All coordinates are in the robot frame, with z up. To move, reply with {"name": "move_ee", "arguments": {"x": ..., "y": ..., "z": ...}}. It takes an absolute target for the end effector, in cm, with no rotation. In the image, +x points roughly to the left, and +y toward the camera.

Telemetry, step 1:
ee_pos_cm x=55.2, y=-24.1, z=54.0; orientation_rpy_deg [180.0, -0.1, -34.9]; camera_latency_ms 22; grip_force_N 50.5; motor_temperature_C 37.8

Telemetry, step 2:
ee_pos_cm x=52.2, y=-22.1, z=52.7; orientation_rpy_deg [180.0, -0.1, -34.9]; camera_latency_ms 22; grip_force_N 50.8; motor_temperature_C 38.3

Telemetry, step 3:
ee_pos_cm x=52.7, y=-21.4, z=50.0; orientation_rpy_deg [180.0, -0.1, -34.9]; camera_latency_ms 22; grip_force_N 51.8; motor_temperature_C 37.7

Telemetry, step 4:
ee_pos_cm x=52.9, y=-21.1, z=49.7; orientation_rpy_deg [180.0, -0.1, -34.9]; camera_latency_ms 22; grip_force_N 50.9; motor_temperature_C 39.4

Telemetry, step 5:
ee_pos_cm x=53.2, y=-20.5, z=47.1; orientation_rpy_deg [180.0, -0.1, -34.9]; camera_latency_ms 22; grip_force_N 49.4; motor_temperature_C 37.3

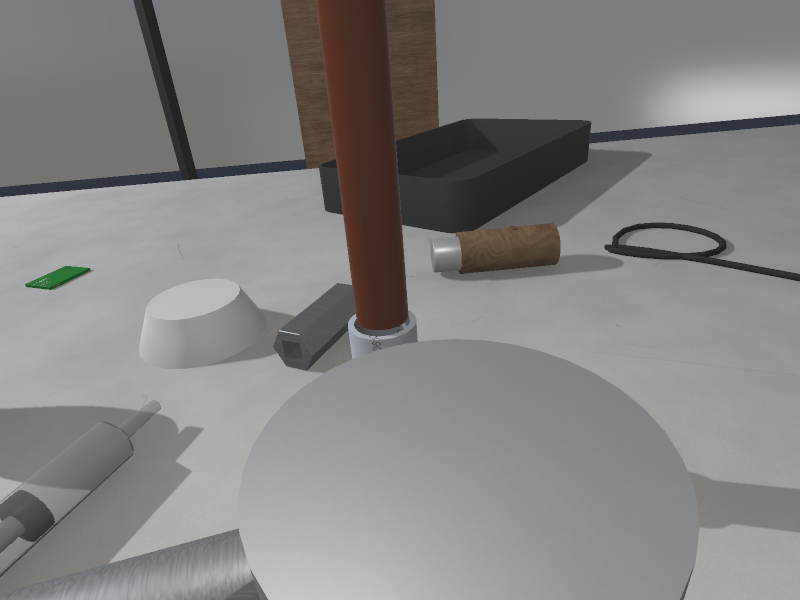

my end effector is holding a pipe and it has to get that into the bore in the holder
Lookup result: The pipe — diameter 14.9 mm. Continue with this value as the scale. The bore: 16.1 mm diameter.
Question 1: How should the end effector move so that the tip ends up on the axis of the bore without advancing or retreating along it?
{"name": "move_ee", "arguments": {"x": 53.2, "y": -20.5, "z": 47.1}}
